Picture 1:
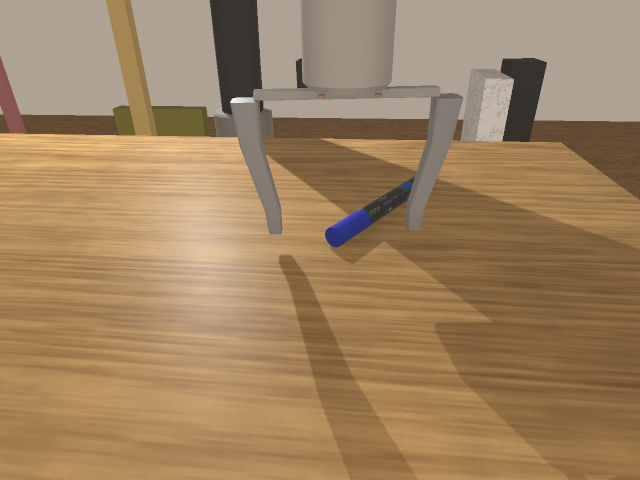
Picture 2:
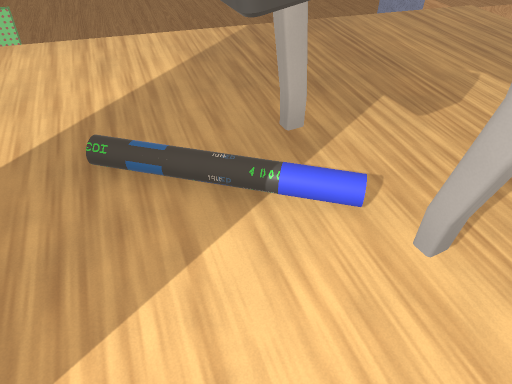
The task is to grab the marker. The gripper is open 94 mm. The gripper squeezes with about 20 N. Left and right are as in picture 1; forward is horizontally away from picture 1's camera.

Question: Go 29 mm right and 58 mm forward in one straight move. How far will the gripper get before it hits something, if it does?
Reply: All the way
